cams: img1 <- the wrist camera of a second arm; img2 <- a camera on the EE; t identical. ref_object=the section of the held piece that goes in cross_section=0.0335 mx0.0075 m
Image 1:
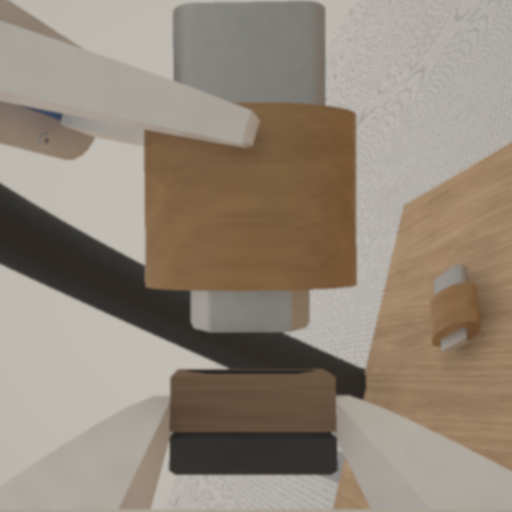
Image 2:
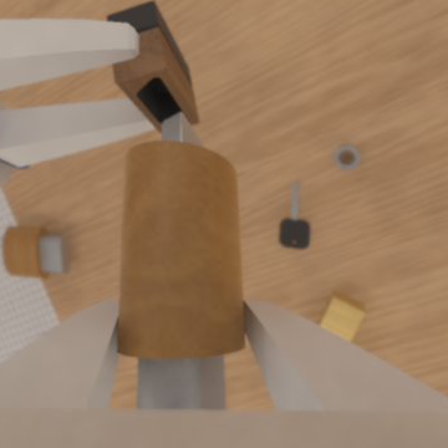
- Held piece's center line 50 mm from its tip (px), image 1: (249, 148)

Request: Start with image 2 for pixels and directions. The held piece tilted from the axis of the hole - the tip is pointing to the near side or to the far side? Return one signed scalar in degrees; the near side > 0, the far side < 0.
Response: 1

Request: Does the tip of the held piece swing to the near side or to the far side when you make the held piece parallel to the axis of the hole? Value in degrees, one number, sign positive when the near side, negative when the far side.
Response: -1
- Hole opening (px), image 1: (251, 371)
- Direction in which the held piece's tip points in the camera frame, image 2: [0.01, -0.95, 0.33]

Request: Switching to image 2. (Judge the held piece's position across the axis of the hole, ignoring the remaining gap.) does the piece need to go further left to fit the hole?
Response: yes

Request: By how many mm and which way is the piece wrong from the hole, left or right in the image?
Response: 4.9 mm right
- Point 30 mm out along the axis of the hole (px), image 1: (250, 258)
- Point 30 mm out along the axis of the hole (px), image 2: (177, 199)
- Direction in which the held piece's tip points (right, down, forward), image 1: [0.01, 1.00, 0.02]
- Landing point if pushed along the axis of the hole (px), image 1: (250, 369)
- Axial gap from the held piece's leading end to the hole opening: 10.8 mm
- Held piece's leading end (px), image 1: (250, 329)
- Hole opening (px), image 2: (162, 106)

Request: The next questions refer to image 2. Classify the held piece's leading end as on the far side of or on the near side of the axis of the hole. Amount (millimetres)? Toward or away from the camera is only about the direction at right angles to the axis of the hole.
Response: Near side, 0.9 mm

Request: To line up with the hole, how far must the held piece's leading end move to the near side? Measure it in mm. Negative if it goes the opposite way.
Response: -0.9
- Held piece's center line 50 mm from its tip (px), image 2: (185, 312)
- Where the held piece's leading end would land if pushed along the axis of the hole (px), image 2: (178, 102)

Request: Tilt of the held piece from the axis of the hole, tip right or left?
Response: Right

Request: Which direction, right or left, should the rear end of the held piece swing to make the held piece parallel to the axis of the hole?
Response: Right
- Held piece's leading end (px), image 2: (183, 134)
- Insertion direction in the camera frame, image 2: [-0.14, -0.92, 0.36]
